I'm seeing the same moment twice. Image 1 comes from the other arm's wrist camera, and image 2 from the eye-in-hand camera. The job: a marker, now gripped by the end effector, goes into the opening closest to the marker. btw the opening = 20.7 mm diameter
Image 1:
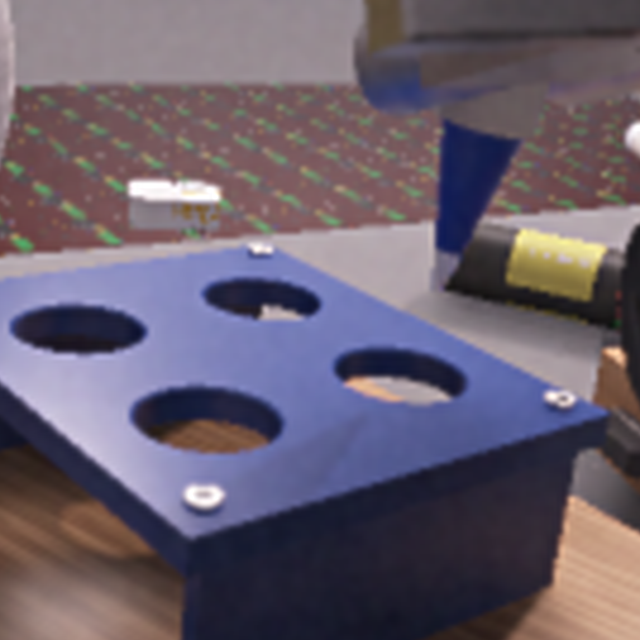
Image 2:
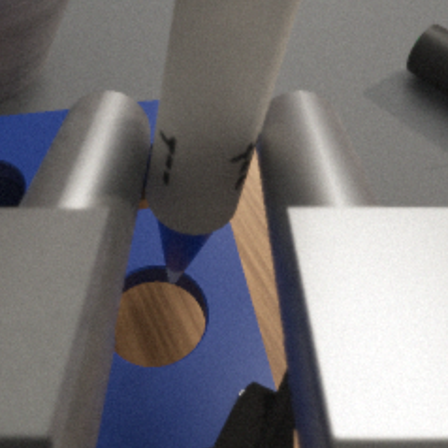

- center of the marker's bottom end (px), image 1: (437, 290)
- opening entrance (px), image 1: (400, 373)
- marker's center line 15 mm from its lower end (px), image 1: (463, 197)
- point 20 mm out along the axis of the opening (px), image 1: (417, 251)
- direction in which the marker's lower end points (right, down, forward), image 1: [-0.23, 0.92, 0.32]
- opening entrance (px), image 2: (154, 313)
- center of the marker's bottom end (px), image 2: (172, 279)
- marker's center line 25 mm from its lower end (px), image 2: (191, 199)
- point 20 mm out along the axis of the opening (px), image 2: (154, 252)
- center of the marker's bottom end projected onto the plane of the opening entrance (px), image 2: (171, 321)
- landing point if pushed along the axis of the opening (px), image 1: (424, 375)
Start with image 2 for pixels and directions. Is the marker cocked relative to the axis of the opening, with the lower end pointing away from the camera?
yes
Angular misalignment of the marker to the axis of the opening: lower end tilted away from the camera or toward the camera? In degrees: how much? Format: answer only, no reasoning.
4.0° away
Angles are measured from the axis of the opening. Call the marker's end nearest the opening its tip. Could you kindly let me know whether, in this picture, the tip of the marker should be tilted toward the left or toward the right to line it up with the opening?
The tip should be tilted toward the right.
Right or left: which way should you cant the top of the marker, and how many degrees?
Left, 6.0 degrees
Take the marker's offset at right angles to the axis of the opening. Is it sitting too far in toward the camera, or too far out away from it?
Too far in toward the camera
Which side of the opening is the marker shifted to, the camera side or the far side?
The camera side, 2 mm.
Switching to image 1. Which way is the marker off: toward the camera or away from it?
Away from the camera, 1 mm.
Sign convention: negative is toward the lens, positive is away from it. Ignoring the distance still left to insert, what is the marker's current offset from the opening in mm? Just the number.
1
